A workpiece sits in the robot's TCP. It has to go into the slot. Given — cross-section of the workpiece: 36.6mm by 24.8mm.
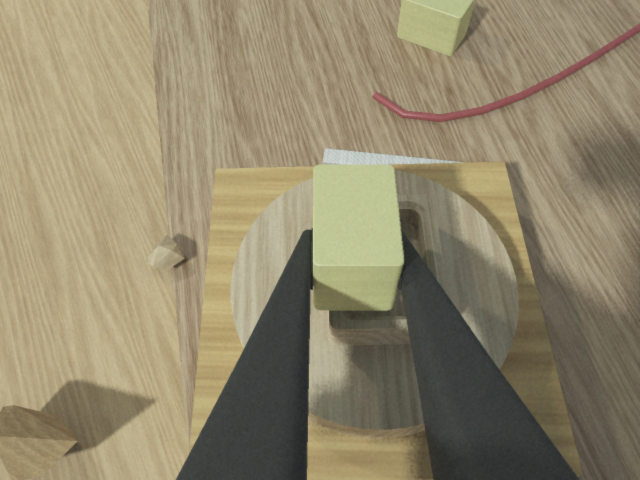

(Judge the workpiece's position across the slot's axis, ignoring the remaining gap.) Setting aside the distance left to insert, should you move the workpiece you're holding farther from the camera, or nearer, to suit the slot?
Farther

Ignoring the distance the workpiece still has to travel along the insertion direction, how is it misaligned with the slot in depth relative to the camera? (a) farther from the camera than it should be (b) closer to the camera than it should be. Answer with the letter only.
b

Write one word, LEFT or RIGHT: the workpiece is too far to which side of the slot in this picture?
LEFT

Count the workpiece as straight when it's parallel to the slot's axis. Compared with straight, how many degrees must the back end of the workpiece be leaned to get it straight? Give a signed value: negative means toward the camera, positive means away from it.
-4°
